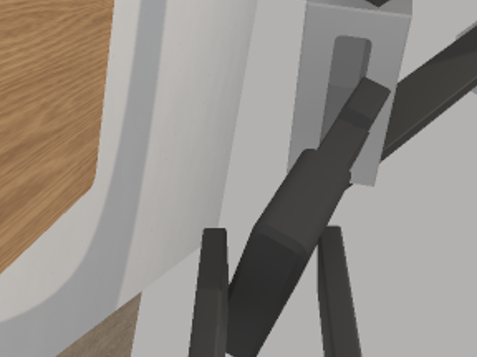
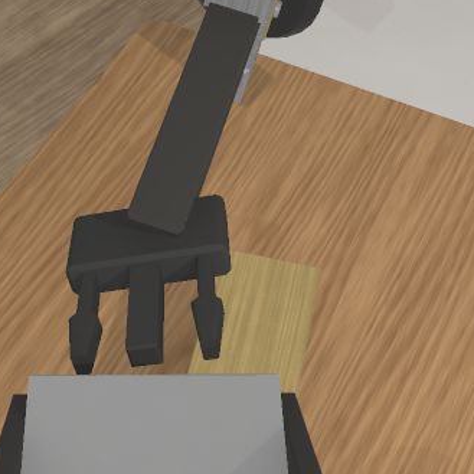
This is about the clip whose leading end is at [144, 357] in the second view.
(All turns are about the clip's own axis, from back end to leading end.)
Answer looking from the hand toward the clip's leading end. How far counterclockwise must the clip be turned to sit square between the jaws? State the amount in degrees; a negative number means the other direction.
17
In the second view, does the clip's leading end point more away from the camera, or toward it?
toward
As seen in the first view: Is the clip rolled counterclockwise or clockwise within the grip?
clockwise
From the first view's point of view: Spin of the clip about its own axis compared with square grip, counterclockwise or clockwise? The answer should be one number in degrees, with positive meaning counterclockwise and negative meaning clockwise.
-17
